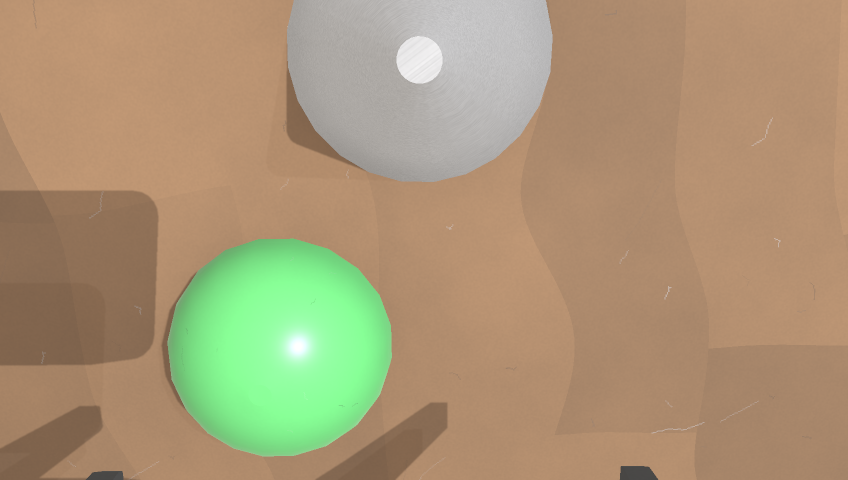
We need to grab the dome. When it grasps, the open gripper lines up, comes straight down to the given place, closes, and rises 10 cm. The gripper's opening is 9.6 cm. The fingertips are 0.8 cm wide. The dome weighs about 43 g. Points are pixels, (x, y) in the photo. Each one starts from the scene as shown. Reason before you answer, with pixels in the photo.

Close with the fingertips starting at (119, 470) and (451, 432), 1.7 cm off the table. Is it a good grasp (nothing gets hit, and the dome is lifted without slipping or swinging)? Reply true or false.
Way in: clear.
The fingers overlap it by 0.7 cm from their tips.
They only catch its edge, so the first finger pushes it aside.
Answer: false

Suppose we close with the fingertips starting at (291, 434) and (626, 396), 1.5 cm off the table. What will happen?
Way in: a finger hits the dome at (281, 446).
Answer: A finger hits the dome on the way in.
